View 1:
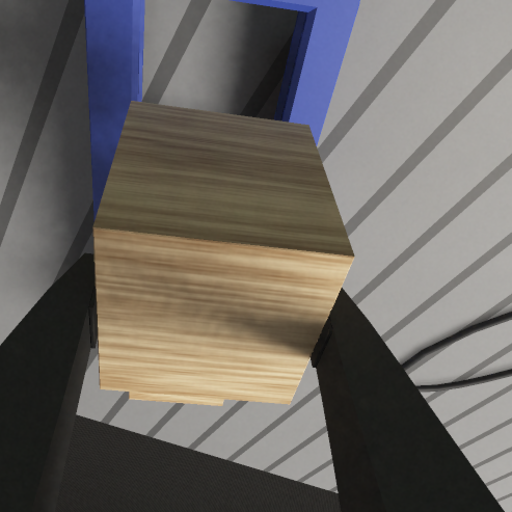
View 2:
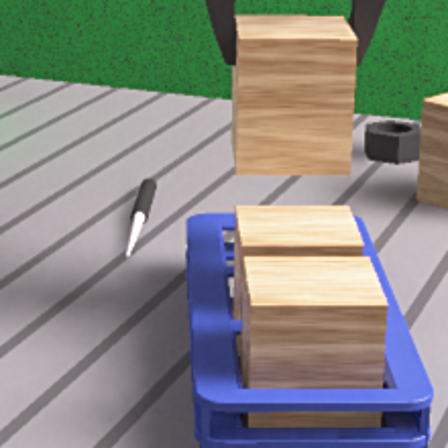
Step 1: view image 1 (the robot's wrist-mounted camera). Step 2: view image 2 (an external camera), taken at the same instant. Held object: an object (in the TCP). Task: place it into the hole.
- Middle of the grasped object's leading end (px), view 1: [209, 191]
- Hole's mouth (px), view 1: [214, 89]
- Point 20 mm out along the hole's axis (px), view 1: [214, 113]
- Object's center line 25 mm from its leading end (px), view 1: [209, 243]
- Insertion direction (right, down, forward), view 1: [0.00, -0.70, 0.71]
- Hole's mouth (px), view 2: [282, 242]
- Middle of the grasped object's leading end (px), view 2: [288, 158]
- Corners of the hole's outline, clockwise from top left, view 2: [222, 223], [333, 223], [347, 263], [227, 263]
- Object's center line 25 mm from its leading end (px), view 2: [290, 100]
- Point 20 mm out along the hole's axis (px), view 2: [283, 199]
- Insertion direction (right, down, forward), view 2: [-0.01, 0.94, 0.34]
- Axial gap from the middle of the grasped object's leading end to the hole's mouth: 42.2 mm
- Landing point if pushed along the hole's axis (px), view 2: [285, 253]
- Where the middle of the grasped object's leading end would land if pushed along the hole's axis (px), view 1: [209, 128]
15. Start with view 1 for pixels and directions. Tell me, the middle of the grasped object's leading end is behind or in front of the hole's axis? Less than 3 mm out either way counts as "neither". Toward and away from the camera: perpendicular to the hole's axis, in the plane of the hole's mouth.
Behind
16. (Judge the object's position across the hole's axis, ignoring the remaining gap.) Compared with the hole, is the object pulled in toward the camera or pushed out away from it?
Pushed out
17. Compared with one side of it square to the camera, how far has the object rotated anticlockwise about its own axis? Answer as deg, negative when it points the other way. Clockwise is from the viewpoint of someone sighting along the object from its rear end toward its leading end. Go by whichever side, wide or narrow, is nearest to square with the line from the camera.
-8
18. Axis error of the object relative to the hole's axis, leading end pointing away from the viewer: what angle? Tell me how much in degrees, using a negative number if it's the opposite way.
0
